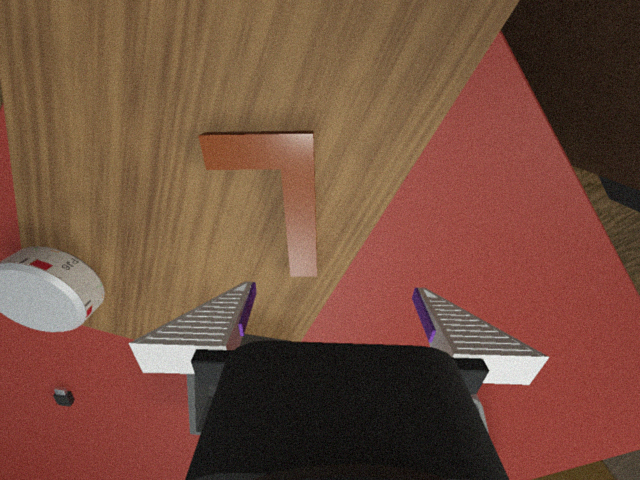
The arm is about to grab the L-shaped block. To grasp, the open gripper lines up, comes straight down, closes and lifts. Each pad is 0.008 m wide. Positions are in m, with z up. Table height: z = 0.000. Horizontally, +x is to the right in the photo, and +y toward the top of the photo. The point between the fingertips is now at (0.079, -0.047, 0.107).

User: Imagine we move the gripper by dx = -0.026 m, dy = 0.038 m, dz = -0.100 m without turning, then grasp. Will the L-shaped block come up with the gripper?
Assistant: No

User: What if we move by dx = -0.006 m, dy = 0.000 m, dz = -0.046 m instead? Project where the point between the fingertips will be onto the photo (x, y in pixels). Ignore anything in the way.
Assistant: (322, 243)

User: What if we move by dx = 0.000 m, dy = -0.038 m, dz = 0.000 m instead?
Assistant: (332, 338)
